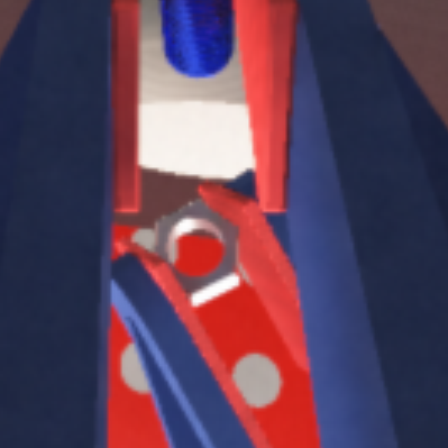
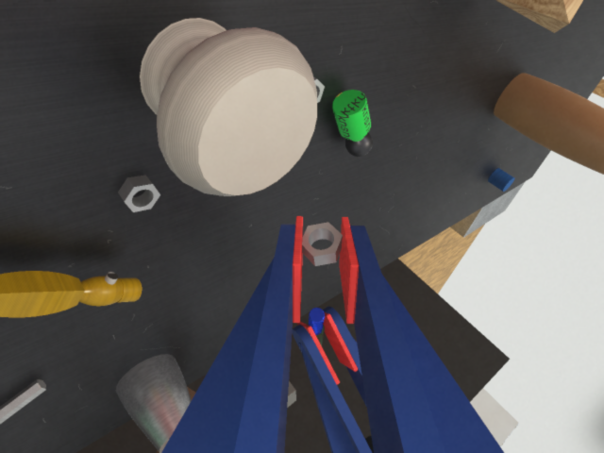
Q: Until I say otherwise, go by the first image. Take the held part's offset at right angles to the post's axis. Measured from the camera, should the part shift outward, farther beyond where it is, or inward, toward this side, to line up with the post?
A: Inward

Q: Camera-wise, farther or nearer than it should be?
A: Farther

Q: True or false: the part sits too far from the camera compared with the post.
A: True

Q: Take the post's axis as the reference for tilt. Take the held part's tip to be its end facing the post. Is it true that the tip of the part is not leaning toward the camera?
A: No

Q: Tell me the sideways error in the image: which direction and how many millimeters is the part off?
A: Left, 2 mm

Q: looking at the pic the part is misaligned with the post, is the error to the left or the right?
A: to the left
